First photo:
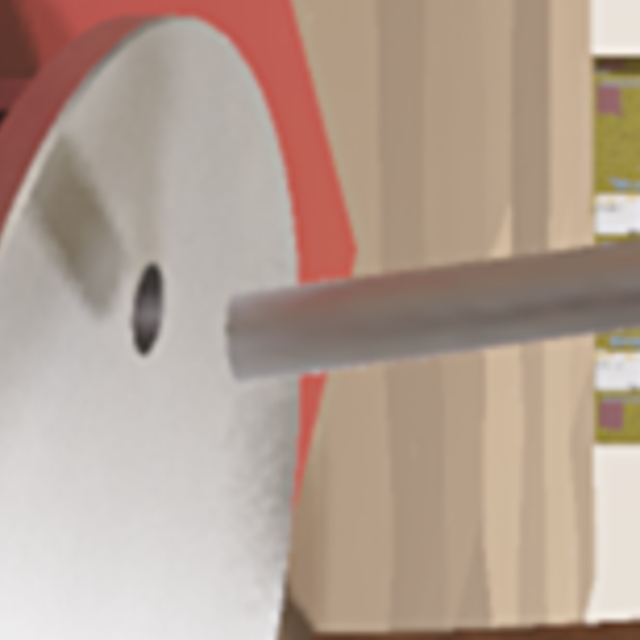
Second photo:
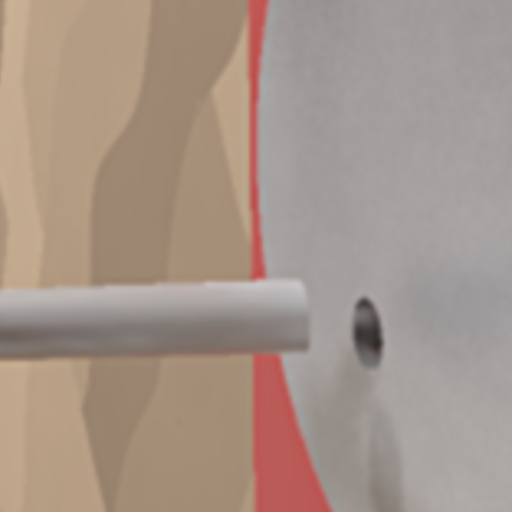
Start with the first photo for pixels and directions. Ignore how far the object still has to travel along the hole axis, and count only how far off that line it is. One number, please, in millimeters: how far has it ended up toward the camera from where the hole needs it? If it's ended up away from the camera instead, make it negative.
-1 mm
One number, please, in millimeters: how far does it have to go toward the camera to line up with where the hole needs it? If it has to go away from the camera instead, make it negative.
+1 mm
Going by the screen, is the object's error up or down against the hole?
The error is down on the screen.
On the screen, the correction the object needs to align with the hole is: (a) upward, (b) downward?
(a) upward
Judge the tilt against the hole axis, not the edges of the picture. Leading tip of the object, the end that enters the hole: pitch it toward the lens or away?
Away
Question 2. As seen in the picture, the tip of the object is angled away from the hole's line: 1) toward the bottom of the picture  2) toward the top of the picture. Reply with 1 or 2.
1
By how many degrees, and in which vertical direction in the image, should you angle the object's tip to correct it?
8.7° up
